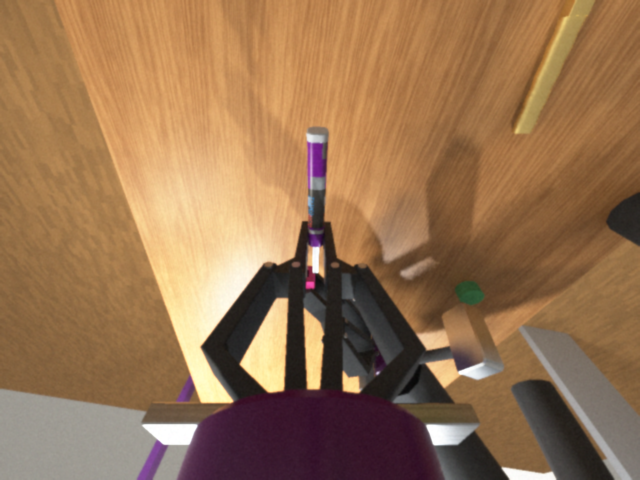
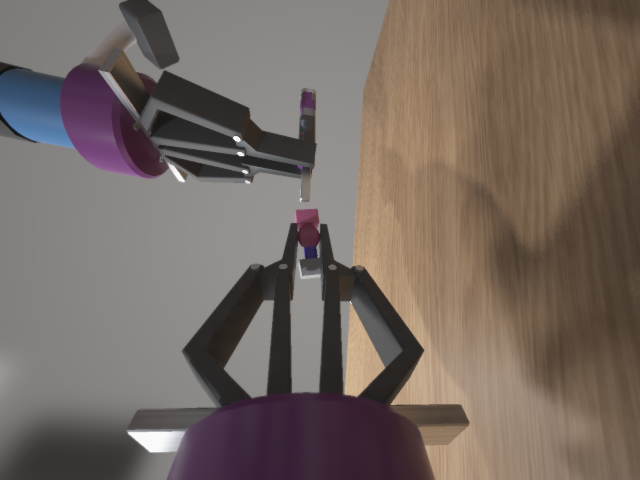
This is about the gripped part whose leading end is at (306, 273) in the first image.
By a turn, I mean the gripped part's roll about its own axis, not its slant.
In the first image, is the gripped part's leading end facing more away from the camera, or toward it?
toward
